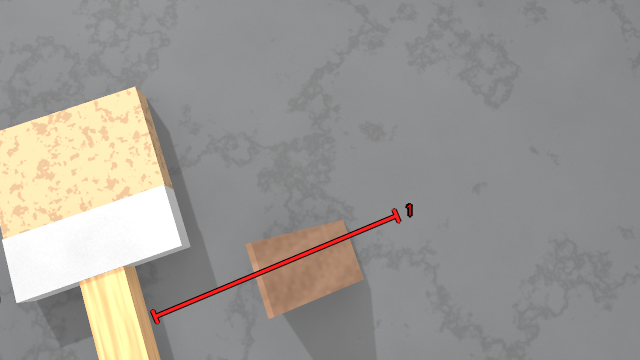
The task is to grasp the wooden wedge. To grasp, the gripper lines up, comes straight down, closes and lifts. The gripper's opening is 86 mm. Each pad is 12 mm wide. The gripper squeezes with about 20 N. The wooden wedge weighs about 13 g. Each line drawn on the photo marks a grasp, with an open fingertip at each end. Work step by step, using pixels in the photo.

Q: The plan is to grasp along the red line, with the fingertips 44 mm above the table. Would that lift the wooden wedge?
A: Open fingertips: (155, 316) and (396, 215)
Way in: clear.
Between the pads: nothing. They close 4 mm short of it.
Answer: No
